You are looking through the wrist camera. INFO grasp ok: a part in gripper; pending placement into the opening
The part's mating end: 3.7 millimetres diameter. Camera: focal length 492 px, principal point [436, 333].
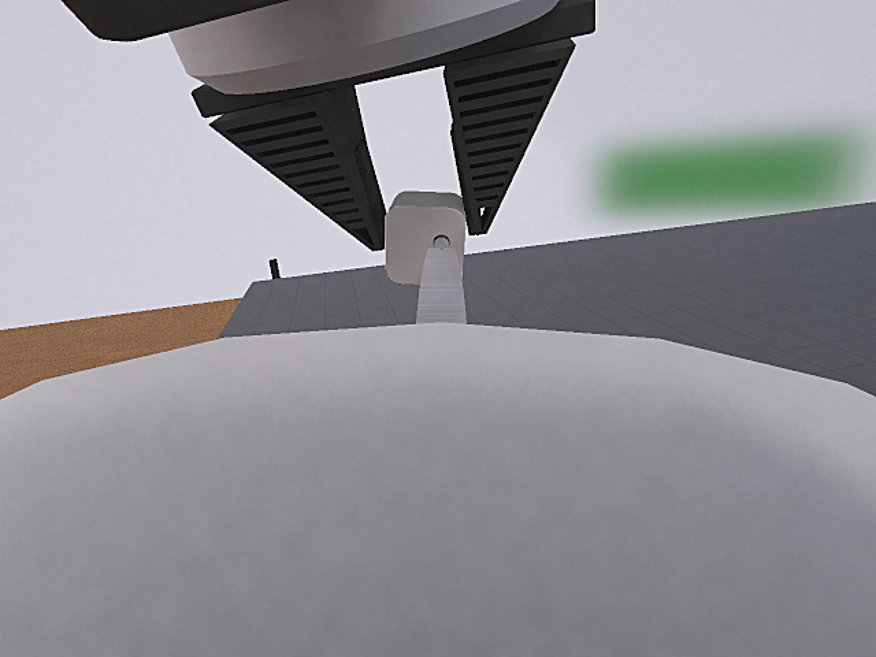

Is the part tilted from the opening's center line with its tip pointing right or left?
Left
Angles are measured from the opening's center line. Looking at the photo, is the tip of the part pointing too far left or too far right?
It's pointing too far left.
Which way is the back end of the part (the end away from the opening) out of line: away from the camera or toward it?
Away from the camera
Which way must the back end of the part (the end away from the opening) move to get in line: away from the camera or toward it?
Toward it
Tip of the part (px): [441, 243]
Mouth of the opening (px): [441, 242]
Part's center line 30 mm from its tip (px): [441, 303]
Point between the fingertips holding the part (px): [441, 360]
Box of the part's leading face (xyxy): [434, 236, 448, 250]
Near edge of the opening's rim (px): [442, 234]
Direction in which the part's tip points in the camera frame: [0.01, -0.56, 0.83]
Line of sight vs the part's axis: 24°
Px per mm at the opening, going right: 3.9
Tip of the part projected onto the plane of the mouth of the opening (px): [441, 242]
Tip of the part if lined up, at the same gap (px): [441, 243]
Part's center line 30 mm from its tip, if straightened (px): [434, 292]
